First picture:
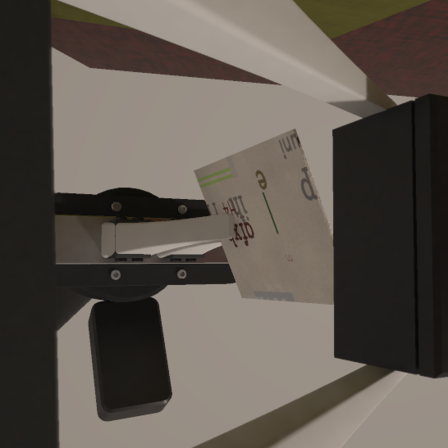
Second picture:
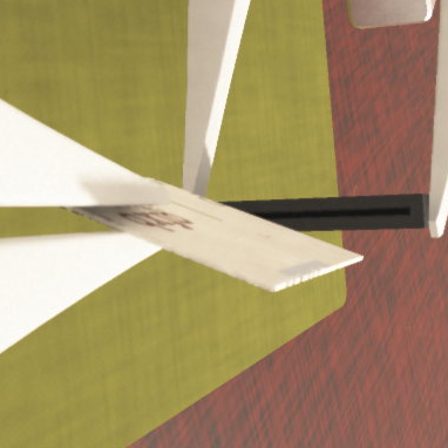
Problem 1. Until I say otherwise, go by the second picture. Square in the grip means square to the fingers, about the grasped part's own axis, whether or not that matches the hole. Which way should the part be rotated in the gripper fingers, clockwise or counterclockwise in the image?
Counterclockwise

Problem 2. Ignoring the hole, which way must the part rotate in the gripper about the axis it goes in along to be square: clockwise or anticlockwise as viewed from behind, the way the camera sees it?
anticlockwise

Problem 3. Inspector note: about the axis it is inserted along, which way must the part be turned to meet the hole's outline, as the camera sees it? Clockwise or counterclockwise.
counterclockwise

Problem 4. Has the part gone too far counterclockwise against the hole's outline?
No

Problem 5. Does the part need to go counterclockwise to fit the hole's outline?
Yes

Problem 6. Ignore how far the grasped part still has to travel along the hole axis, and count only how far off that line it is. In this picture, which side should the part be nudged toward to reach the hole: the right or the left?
It should be nudged toward the right.

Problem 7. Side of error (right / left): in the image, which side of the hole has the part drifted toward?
Left
